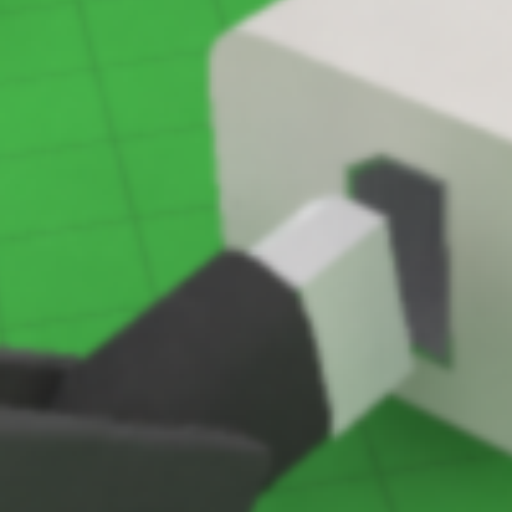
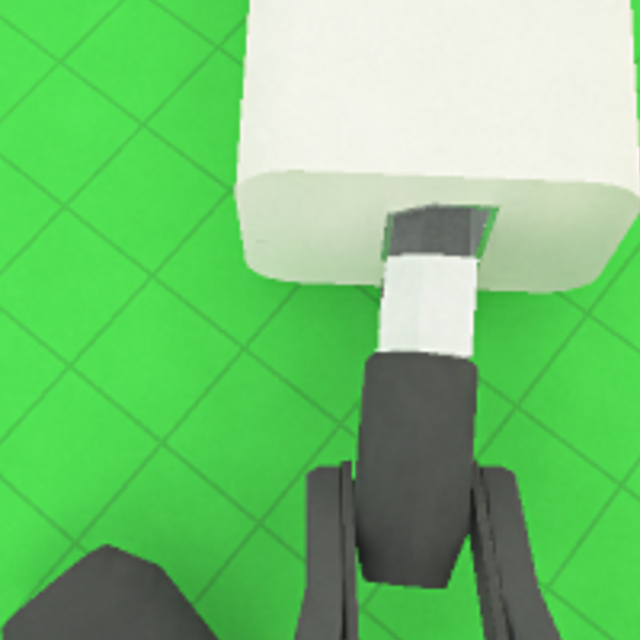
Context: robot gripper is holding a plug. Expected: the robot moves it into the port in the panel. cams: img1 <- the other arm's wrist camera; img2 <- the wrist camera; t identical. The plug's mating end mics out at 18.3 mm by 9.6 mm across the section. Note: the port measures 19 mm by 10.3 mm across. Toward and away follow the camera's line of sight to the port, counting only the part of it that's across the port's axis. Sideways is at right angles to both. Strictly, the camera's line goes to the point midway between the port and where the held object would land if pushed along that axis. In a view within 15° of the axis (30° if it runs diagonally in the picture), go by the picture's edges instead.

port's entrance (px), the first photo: (398, 254)
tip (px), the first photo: (362, 274)
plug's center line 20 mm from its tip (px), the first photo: (204, 403)
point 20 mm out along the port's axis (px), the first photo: (246, 360)
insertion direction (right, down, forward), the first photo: [0.69, -0.47, 0.54]
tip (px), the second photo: (426, 271)
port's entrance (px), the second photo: (435, 239)
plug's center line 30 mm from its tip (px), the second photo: (406, 536)
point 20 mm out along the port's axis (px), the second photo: (433, 407)
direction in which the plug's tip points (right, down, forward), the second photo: [0.09, -0.97, 0.21]
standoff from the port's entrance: 4 mm
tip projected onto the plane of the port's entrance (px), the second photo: (426, 240)
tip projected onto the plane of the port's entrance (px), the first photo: (390, 254)
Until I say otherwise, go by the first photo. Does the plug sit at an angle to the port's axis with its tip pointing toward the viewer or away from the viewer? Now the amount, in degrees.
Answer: toward, 8°
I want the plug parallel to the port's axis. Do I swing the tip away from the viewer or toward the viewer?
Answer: away
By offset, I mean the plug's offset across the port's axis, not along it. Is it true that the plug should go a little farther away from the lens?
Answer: No
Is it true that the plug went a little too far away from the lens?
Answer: Yes
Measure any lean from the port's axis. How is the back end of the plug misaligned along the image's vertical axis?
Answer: Tilted down
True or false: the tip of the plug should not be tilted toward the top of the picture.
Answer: True
